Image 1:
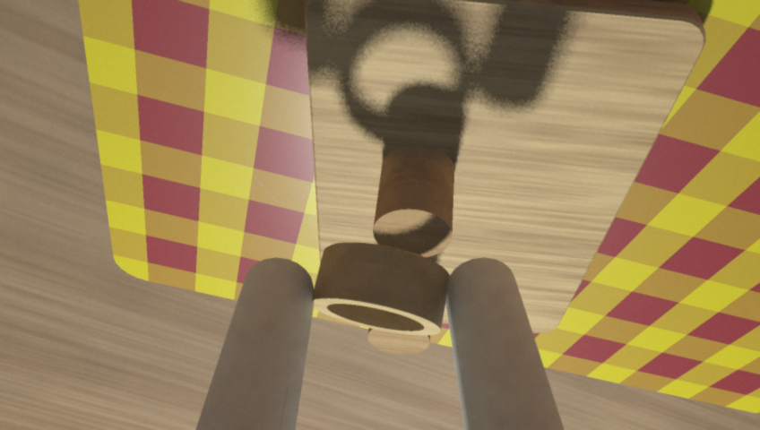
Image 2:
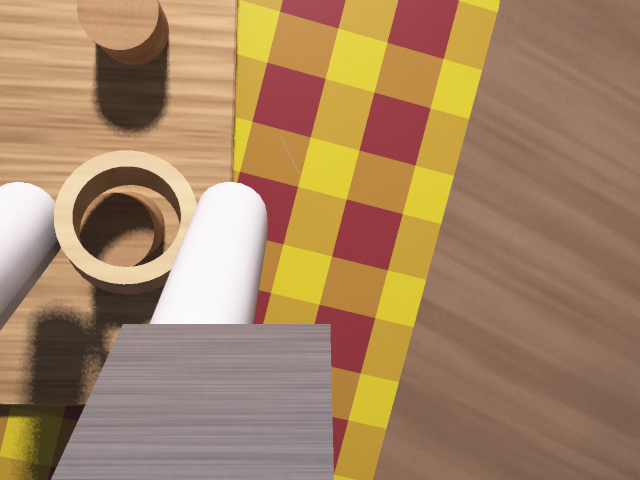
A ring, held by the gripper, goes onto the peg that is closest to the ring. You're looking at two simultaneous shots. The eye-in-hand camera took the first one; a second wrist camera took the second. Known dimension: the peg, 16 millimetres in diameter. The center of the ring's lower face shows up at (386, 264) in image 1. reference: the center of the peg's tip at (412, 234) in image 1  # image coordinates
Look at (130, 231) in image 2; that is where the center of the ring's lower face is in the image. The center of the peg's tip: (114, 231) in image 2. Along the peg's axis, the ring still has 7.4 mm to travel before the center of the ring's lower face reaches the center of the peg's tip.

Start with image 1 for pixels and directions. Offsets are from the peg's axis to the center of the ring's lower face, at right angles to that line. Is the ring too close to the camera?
No.

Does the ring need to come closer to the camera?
Yes.

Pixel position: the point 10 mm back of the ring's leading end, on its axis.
(376, 314)

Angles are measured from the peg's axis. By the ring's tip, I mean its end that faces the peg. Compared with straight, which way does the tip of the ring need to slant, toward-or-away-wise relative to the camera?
Away from the camera

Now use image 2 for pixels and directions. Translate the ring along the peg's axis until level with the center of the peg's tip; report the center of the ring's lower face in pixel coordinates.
(136, 228)

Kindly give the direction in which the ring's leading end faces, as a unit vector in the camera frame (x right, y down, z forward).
[-0.20, 0.25, 0.95]

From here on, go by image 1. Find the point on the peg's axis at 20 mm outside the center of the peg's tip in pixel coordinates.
(404, 321)

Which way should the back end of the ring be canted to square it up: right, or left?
It should be canted right.

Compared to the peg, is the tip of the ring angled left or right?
Right.

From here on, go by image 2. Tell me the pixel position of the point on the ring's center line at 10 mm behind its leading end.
(127, 216)

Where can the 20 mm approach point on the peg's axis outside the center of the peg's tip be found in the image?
(92, 239)

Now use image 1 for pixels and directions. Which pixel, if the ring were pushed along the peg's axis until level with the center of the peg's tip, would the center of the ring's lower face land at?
(390, 234)
